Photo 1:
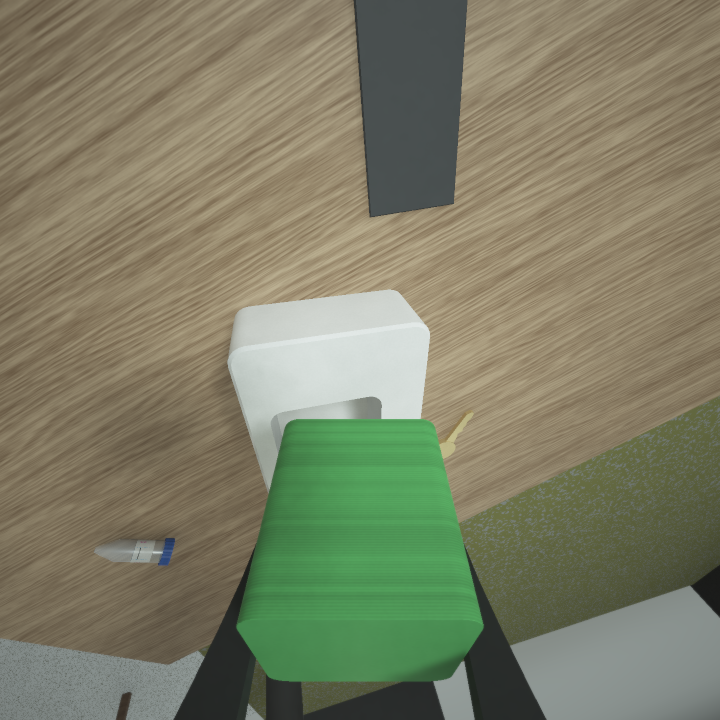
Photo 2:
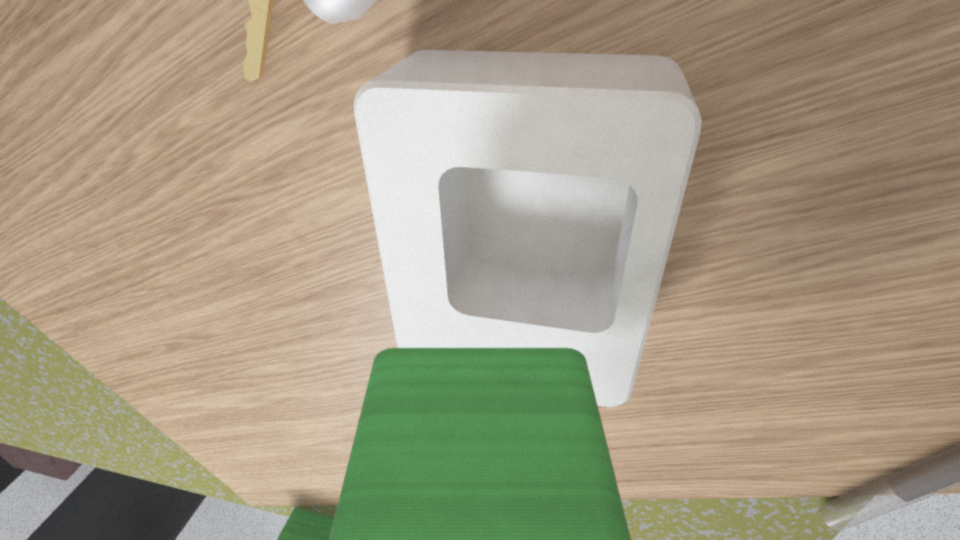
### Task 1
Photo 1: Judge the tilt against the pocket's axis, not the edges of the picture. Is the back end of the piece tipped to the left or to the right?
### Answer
left
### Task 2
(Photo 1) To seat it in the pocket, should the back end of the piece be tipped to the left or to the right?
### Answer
right
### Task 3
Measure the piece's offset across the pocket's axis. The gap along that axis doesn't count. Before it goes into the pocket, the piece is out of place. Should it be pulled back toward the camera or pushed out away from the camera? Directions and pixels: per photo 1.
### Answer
Pushed out
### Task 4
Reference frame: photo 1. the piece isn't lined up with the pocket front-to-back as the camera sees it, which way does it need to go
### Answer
back, away from the camera
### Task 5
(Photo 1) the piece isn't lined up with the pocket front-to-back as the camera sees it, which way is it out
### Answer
forward, toward the camera
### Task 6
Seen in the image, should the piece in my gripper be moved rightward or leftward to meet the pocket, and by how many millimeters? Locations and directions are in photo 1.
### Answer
Leftward, 9.9 mm
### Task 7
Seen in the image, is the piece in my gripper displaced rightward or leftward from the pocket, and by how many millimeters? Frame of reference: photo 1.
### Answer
Rightward, 9.9 mm
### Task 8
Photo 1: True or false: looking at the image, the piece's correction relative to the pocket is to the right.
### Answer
False
